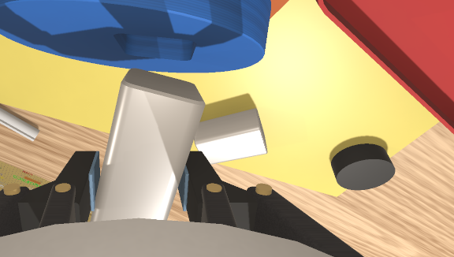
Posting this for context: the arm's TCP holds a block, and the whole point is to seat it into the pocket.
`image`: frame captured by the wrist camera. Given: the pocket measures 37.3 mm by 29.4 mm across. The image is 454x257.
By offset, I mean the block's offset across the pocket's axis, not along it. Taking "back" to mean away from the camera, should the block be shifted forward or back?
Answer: back

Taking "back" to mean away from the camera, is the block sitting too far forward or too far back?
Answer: too far forward

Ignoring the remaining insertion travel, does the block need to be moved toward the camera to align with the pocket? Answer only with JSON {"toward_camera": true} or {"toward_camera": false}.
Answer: {"toward_camera": false}

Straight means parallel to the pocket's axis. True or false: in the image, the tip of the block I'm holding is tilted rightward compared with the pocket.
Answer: True

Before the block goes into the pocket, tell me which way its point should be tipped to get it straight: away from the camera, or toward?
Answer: Away

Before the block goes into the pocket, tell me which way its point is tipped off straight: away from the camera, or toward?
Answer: Toward

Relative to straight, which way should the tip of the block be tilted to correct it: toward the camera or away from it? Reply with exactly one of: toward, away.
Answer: away

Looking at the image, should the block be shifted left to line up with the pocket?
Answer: Yes

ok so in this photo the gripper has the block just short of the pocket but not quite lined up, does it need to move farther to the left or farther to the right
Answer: farther to the left

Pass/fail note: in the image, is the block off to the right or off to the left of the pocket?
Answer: Off to the right
